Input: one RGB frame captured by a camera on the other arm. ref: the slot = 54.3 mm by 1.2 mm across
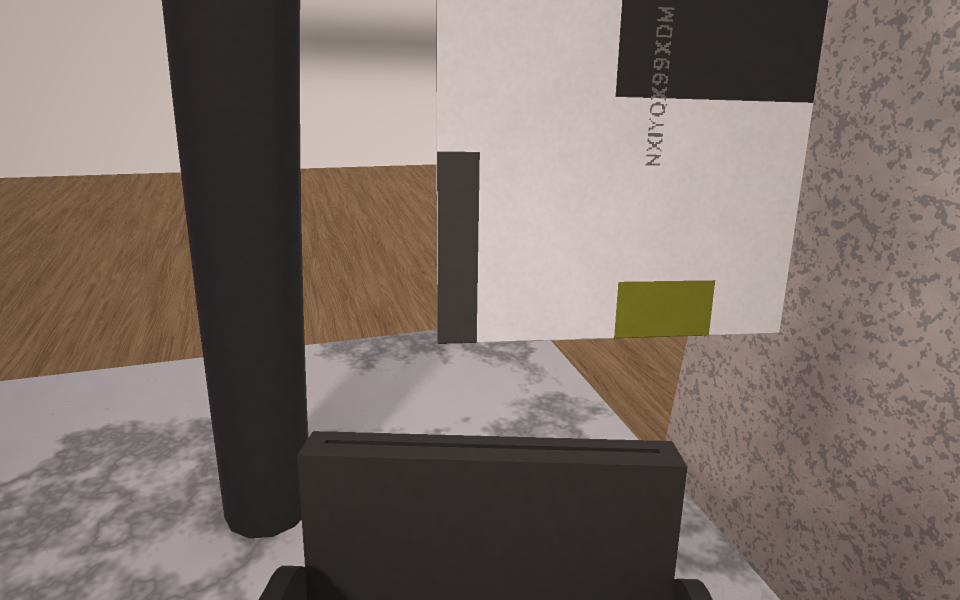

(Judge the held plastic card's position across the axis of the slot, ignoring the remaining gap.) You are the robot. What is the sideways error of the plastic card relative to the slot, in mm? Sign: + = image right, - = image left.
+18.4 mm
